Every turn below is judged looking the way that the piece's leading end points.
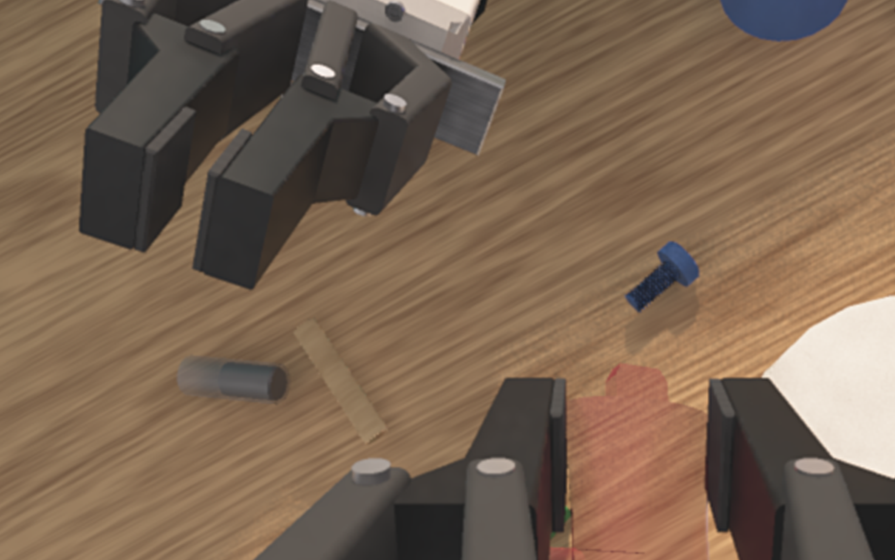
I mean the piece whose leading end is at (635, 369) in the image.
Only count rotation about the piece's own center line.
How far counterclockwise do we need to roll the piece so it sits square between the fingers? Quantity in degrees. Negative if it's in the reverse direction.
25.0
